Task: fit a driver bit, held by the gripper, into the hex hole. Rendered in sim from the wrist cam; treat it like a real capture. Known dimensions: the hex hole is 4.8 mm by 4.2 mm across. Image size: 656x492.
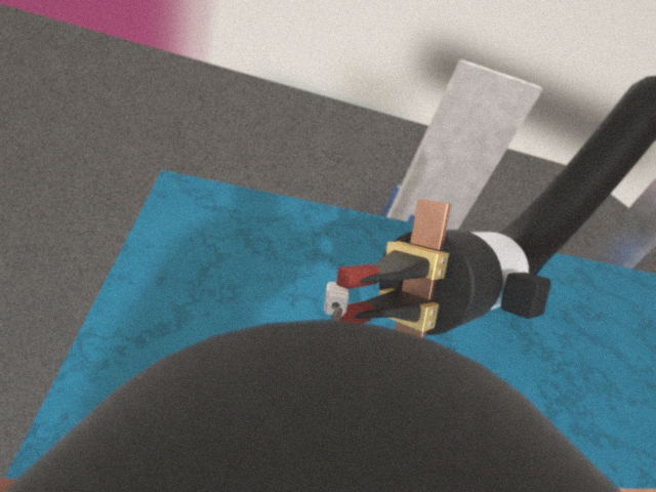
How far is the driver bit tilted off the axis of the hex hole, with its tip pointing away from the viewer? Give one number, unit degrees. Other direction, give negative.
4.8
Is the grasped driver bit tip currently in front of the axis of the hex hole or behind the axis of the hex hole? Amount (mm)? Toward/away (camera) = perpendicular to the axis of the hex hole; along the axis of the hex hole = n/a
behind, 0.3 mm
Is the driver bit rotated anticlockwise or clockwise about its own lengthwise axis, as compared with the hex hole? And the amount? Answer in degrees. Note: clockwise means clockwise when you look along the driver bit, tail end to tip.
Unclear from this view: probably between 12.0 degrees clockwise and 17.0 degrees anticlockwise. I'd look again from closer, or from another side.
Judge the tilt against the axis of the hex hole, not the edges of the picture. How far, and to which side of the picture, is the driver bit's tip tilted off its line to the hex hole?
4.8° to the right
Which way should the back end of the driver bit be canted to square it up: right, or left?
It should be canted right.
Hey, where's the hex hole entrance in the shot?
(335, 306)
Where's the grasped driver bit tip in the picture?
(338, 310)
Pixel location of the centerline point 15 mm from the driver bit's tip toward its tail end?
(335, 318)
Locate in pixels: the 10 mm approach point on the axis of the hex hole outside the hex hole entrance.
(335, 312)
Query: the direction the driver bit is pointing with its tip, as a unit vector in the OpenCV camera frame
[0.12, -0.07, 0.99]
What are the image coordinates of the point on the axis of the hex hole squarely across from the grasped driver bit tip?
(335, 310)
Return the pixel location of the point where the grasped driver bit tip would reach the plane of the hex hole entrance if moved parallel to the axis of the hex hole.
(339, 306)
